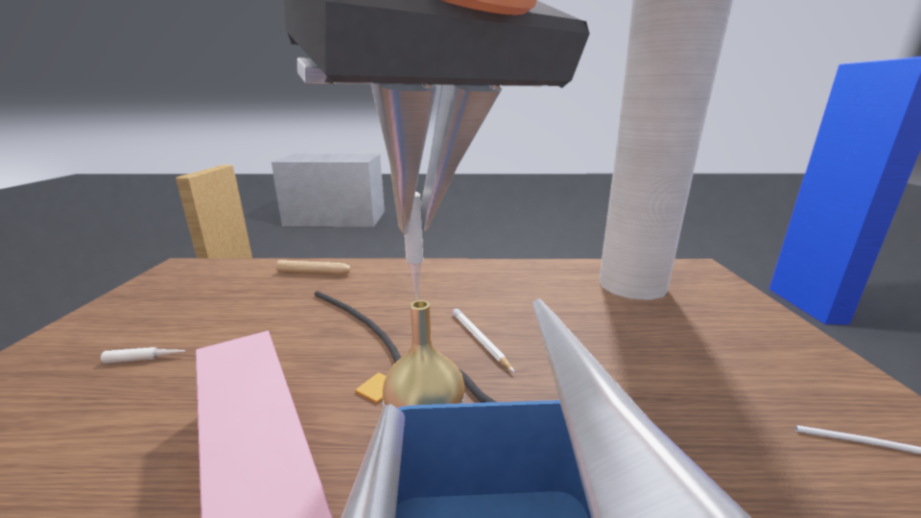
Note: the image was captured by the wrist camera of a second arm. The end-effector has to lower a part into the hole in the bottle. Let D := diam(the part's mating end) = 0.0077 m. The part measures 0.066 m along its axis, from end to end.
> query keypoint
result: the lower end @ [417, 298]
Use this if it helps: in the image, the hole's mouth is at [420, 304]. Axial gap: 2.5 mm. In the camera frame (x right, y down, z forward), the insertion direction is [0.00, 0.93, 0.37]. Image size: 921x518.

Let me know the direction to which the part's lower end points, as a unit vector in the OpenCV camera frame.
[0.01, 0.93, 0.37]
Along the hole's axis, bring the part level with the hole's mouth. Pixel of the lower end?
[417, 302]
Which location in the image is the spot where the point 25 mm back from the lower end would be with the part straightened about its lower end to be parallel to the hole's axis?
[415, 261]
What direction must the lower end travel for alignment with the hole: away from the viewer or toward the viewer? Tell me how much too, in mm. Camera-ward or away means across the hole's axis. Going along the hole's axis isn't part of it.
2.8 mm toward
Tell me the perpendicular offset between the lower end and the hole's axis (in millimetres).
3.3
